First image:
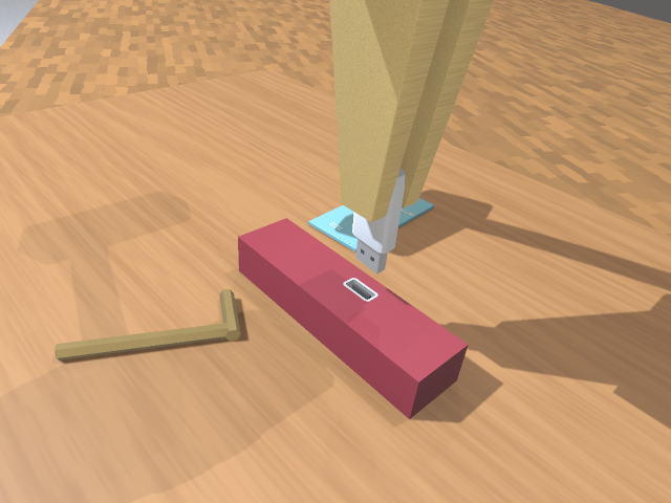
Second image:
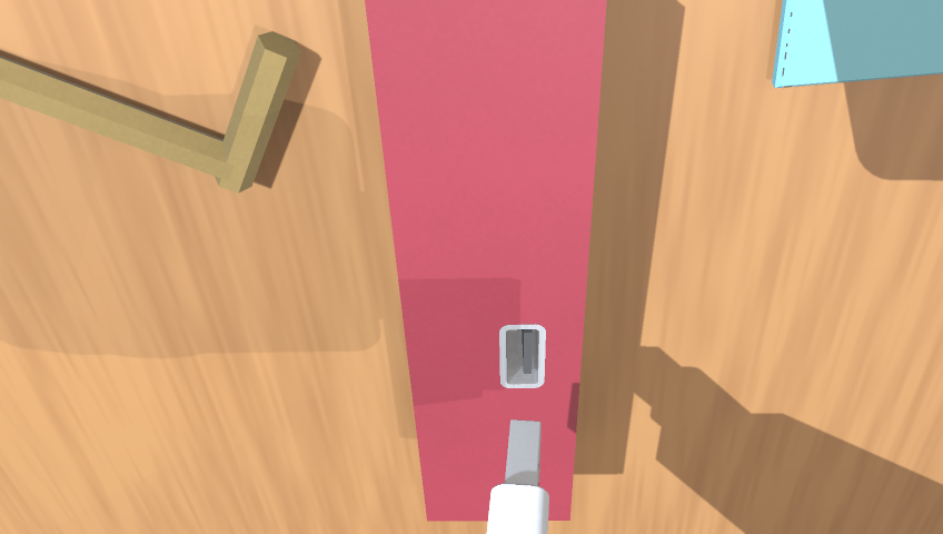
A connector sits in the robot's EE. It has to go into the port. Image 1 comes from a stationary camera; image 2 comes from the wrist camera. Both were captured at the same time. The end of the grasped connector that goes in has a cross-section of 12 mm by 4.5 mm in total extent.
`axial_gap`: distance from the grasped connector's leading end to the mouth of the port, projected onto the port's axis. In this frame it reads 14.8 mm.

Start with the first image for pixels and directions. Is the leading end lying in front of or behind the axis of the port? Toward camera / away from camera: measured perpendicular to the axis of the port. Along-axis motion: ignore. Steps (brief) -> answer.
The first image: leading end at [370, 263], port at [360, 289]
The second image: leading end at [525, 443], port at [522, 357]
Let g be the gap along the axis, d the offset away from the first image's camera, and s the offset to the right in the first image
s ≈ 2.4 mm
In the first image it looks 10.3 mm out along the axis: 0.78 g + 0.63 d = 10.3
In the second image it looks 12.8 mm out along the axis: 0.73 g - 0.42 d + 0.54 s = 12.8
Solving: g = 14.7 mm, d = -1.8 mm
So: in front
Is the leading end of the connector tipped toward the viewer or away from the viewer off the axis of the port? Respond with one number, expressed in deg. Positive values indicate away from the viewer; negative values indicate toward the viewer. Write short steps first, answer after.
Leading end at [370, 263]
20 mm back along its center line: [375, 223]
If it were straight, that would be at [376, 219]
The difference has a component of 3.2 px toward the viewer
At about 1.43 px/mm, that's 3.2 / 1.43 = 2.2 mm
Its back end leans asin(2.2 / 20) = 6° that way, so its leading end points away from the viewer
So: 6
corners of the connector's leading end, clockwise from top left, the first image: [355, 258], [363, 253], [385, 269], [377, 274]
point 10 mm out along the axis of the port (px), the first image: [363, 269]
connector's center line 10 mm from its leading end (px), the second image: [521, 501]
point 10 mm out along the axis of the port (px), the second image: [524, 405]
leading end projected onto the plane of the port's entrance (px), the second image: [522, 370]
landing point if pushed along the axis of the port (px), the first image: [365, 293]
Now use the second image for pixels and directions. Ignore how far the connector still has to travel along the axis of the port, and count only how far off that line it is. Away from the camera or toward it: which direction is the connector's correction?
Toward the camera.
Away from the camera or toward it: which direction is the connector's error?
Away from the camera.
